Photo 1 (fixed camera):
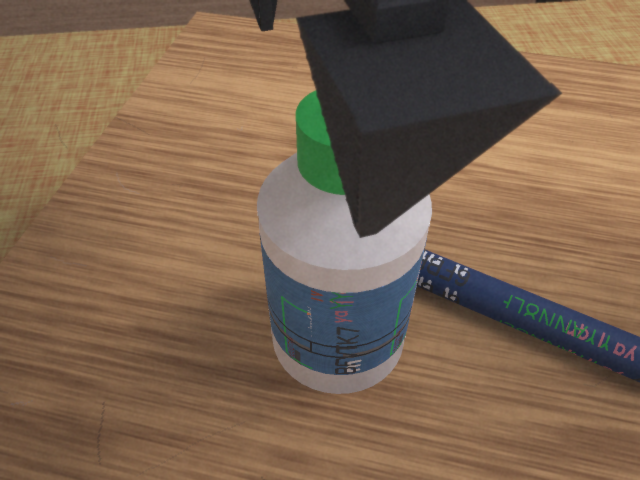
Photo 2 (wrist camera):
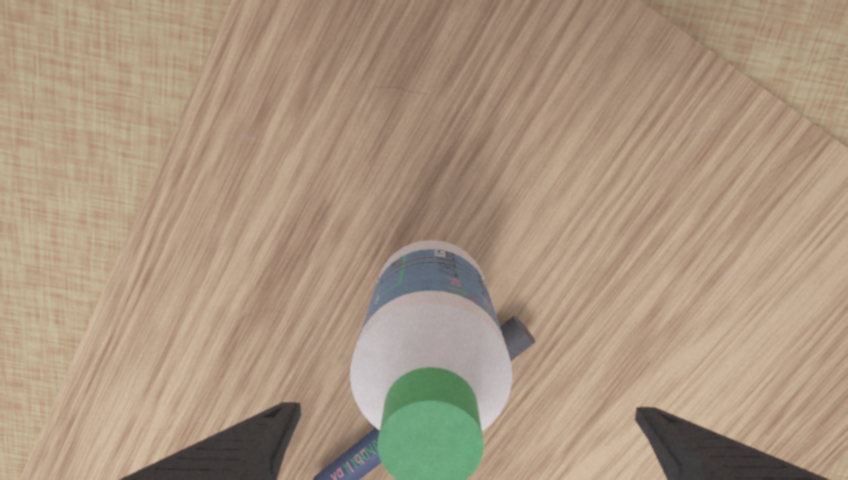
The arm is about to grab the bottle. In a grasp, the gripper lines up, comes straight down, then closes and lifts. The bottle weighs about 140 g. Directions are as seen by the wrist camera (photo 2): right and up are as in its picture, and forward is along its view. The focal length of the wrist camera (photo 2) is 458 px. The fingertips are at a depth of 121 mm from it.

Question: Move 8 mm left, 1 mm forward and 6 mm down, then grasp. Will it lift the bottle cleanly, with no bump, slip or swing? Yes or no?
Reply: Yes

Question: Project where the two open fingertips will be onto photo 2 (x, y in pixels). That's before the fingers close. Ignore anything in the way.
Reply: (272, 429) and (602, 434)

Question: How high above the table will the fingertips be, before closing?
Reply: 106 mm
